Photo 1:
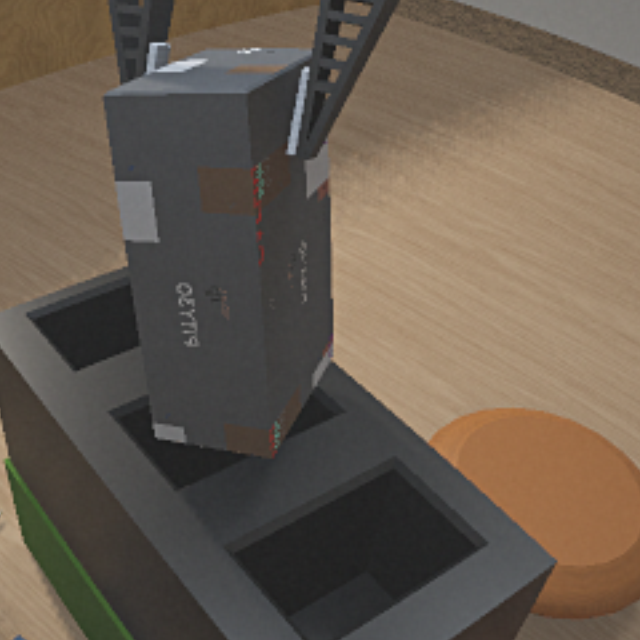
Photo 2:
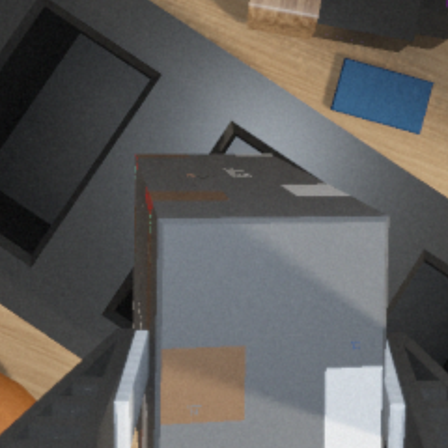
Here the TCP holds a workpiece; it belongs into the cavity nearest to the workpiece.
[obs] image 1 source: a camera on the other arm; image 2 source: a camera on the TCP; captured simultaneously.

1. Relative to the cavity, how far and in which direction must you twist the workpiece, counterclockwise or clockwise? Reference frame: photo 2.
Twist it 33° clockwise.
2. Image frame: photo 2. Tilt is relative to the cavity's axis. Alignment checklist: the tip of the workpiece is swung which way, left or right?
left
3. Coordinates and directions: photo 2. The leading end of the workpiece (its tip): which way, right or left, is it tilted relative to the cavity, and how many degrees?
Left, 9°
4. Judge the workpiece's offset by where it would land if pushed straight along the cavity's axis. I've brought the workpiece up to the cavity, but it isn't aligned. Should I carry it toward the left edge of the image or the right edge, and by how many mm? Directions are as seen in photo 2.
The right edge, 6.1 mm
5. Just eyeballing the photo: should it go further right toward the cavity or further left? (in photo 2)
It should go further right.
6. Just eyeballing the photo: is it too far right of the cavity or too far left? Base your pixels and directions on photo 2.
It's too far left.
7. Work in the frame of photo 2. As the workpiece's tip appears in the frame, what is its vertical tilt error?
Tip tilted up
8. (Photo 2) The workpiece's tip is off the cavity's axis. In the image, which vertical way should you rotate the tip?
Down
